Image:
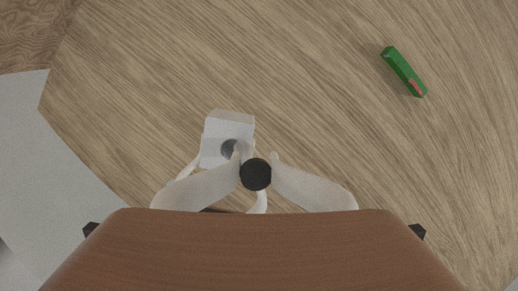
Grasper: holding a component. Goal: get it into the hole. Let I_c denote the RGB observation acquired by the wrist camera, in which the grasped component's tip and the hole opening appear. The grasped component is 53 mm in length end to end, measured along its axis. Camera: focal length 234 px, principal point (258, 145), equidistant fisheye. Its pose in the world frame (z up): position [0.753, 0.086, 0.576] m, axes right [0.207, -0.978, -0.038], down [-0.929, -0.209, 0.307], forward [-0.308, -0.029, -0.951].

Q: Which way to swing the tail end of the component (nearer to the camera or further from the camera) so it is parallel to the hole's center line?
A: Further
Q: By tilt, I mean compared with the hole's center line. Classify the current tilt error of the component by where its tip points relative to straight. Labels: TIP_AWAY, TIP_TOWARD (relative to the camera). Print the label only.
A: TIP_AWAY
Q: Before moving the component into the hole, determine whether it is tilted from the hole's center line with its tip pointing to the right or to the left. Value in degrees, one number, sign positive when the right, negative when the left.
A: -10
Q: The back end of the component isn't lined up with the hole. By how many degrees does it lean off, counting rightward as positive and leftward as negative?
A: +10°
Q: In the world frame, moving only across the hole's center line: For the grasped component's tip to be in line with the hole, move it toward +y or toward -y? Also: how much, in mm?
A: +y, 8.4 mm
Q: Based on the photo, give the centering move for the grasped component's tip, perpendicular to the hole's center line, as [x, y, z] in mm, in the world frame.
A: [-4.9, 8.4, 0.4]
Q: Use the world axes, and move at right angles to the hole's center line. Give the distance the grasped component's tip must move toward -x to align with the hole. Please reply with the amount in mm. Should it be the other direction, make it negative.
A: 4.9
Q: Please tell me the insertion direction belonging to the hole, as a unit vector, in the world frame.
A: [0.01, 0.05, -1.00]
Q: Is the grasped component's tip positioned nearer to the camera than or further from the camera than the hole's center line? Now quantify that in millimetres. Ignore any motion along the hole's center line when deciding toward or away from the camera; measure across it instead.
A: Nearer, 5.1 mm
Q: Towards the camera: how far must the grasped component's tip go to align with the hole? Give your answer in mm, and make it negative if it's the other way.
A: -5.1
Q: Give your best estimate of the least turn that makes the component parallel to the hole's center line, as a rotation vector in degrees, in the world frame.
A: [-11, -4, 0]
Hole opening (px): (232, 150)
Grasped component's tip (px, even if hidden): (243, 148)
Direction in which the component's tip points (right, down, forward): [-0.21, -0.29, 0.93]
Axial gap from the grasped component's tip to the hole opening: 3.3 mm
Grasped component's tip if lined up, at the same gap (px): (231, 152)
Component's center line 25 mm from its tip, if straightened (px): (241, 160)
